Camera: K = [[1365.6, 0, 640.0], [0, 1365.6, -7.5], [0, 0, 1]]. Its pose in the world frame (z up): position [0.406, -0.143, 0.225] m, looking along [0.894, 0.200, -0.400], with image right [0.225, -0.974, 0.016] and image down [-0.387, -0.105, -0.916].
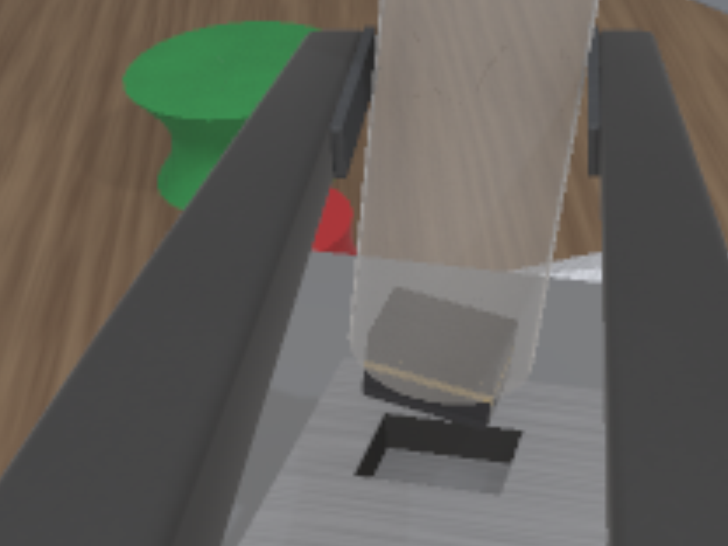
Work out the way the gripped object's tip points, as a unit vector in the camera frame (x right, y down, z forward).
[-0.17, 0.87, 0.47]
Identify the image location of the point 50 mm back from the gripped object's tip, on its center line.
(479, 69)
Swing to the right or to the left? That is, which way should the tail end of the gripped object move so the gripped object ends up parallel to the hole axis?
Left
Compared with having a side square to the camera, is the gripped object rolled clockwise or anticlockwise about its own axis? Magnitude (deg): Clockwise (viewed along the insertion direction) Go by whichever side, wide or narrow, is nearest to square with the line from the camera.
Clockwise, 14°
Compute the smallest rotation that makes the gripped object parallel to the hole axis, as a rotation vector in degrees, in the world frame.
[-10, 3, 0]
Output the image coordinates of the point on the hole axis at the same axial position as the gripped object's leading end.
(438, 410)
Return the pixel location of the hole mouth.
(440, 452)
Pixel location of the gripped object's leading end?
(436, 388)
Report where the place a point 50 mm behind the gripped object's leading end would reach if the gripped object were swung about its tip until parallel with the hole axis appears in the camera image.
(417, 46)
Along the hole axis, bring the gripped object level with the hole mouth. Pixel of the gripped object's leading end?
(438, 430)
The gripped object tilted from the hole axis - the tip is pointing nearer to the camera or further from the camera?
Further
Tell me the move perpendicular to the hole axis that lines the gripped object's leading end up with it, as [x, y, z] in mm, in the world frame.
[-4.0, -1.8, 0.0]
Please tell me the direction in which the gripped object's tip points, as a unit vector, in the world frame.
[0.05, 0.17, -0.98]
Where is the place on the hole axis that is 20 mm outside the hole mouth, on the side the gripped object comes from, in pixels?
(433, 327)
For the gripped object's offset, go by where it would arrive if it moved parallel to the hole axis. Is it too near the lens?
No
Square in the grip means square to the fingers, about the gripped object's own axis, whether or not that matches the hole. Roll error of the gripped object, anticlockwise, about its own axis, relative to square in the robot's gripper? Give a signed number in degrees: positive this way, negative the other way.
-14
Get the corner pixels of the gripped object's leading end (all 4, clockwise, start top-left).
(390, 349), (504, 381), (483, 430), (365, 395)
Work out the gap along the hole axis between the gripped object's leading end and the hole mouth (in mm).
6.9 mm
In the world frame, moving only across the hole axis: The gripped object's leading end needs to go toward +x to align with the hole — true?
No
